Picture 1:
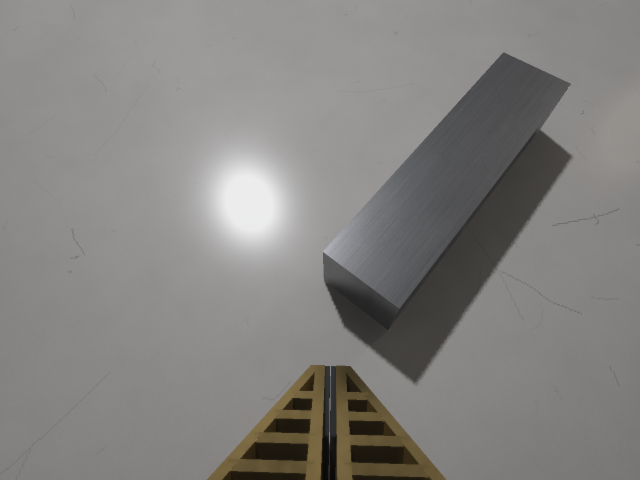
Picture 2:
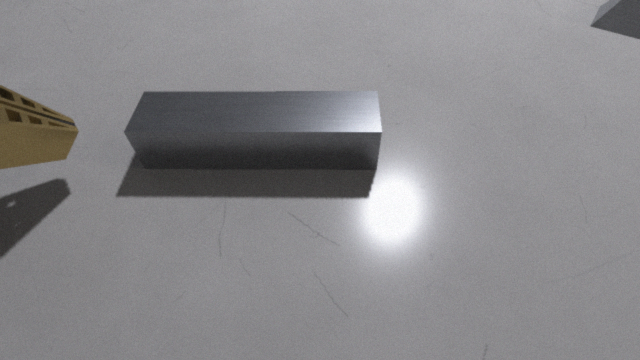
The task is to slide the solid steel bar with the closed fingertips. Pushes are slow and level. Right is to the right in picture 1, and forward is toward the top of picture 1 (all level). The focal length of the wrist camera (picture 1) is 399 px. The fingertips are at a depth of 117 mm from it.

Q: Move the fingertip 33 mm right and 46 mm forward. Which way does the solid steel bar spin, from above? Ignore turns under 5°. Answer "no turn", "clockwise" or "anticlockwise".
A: no turn
